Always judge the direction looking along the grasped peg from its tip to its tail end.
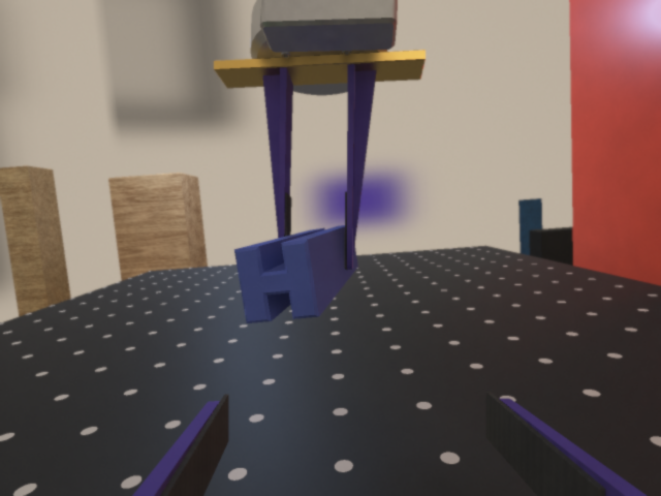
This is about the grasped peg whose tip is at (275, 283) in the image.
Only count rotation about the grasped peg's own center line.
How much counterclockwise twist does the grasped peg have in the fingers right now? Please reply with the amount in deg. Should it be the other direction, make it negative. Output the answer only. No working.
+7.8
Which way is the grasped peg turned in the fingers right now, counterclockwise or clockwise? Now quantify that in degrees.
Counterclockwise, 7.8 degrees
